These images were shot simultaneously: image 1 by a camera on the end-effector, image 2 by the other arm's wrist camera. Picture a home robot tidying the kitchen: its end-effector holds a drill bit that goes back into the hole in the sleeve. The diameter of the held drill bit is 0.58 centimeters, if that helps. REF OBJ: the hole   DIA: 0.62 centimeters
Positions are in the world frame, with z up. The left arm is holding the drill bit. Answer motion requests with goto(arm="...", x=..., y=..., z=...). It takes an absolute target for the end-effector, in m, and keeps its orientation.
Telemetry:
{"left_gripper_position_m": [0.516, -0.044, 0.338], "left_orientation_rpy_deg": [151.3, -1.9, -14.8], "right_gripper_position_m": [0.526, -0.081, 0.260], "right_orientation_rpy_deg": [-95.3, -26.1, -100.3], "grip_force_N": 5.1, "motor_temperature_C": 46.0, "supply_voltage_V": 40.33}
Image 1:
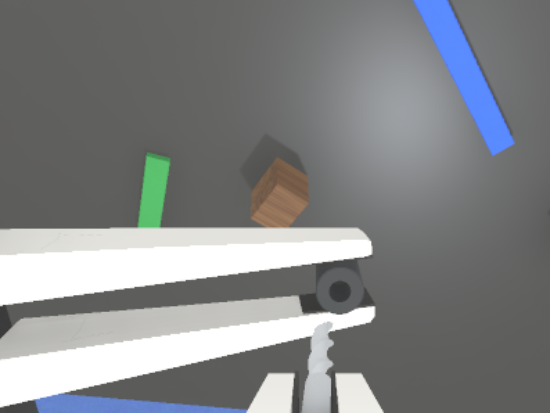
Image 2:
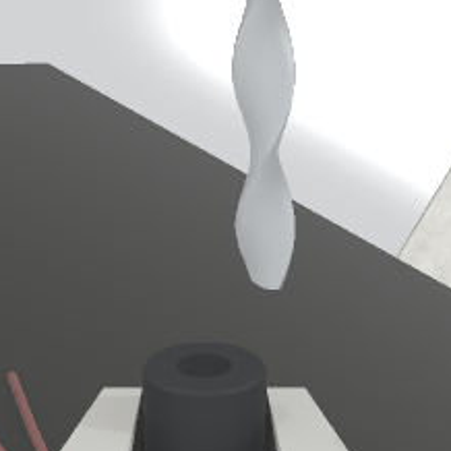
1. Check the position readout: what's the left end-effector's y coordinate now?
-0.044
